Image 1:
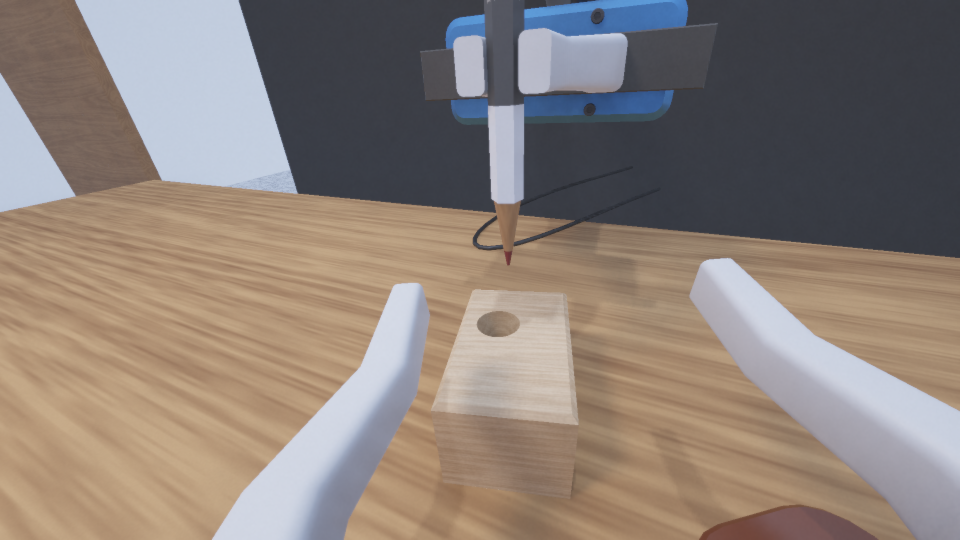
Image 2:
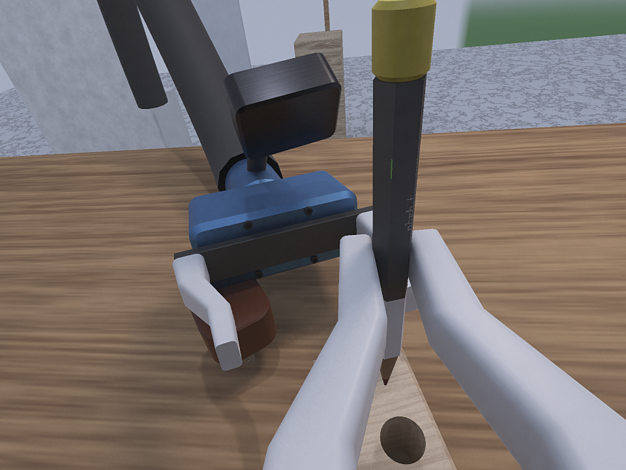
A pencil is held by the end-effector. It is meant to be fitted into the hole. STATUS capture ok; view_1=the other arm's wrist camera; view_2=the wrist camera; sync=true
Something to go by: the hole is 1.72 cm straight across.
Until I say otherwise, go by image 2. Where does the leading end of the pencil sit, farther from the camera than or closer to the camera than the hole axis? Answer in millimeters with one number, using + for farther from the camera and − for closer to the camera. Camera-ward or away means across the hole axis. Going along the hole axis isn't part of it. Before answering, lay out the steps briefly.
Image 2: bottom at (385, 384), hole at (402, 439)
Image 1: bottom at (508, 264), hole at (498, 323)
Let g be the gap along the axis, d the offset away from image 2's camera, and s the offset to the right in image 2
s ≈ -8.0 mm
In image 2 it looks 14.9 mm out along the axis: 0.38 g + 0.92 d + 0.06 s = 14.9
In image 1 it looks 19.3 mm out along the axis: 0.8 g - 0.49 d + 0.33 s = 19.3
Solving: g = 30.1 mm, d = 4.3 mm
Answer: +4.3

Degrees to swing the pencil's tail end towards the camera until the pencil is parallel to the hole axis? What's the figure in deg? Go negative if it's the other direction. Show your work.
If it were straight, the pencil would be seen about 29° from end-on
It's seen about 29° from end-on
Its tail end leans 29 - 29 = 0°
Answer: 0
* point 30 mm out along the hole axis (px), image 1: (495, 255)
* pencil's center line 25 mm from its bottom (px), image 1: (507, 191)
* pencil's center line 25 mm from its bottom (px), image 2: (387, 341)
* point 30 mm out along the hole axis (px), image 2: (408, 401)
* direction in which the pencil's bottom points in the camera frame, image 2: [0.10, 0.78, 0.61]
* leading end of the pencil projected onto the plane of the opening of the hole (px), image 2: (383, 422)
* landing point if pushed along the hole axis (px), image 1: (509, 336)
